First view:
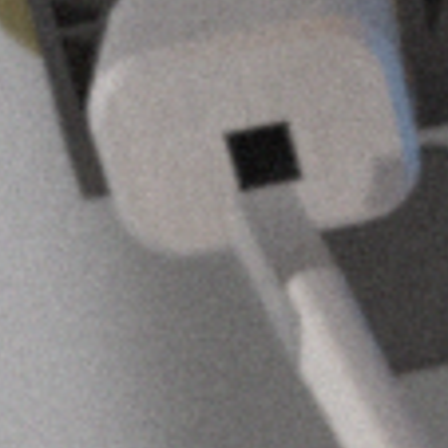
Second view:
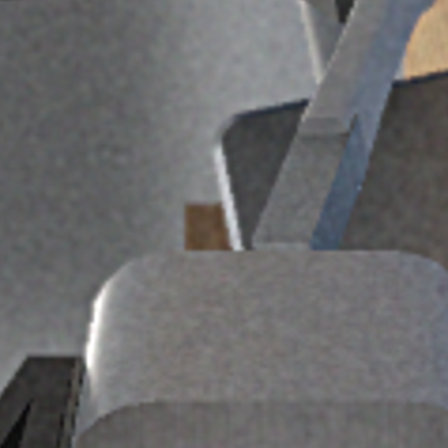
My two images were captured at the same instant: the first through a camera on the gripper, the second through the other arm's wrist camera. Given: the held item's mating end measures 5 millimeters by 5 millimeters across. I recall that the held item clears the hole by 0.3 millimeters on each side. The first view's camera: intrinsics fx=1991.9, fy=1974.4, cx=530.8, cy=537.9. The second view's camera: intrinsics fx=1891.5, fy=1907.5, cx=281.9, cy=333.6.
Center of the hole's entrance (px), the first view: [263, 156]

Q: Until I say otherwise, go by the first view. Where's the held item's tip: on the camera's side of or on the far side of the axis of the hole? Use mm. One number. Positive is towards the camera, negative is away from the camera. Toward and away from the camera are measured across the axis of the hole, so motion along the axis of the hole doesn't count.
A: 0.1

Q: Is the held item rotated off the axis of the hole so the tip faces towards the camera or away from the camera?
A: Towards

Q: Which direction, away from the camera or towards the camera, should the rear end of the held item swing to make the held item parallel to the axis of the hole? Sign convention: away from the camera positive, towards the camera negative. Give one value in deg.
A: -8

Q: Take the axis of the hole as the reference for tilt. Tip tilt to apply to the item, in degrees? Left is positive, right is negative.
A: -17°

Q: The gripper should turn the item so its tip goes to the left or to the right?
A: So the tip goes to the right.
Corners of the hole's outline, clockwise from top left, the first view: [224, 133], [286, 120], [302, 179], [240, 192]
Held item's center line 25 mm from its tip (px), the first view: [357, 392]
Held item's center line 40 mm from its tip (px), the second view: [388, 5]
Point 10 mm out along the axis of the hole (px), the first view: [262, 202]

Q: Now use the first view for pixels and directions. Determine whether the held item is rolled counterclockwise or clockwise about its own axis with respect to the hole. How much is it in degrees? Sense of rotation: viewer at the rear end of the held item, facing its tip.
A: Clockwise, 11 degrees

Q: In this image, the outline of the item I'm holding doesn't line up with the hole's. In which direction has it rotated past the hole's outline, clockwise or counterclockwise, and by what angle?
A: Clockwise, 11°.
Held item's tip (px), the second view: [286, 266]
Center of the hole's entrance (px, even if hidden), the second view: [286, 345]
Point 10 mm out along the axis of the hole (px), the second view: [286, 282]
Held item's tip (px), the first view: [261, 215]
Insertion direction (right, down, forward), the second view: [0.00, 0.48, -0.88]
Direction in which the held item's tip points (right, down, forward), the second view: [-0.24, 0.64, -0.73]
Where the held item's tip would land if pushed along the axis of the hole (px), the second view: [287, 346]
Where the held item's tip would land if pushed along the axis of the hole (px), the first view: [263, 155]

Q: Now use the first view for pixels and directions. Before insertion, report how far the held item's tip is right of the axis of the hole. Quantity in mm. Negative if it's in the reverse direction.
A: 0.0
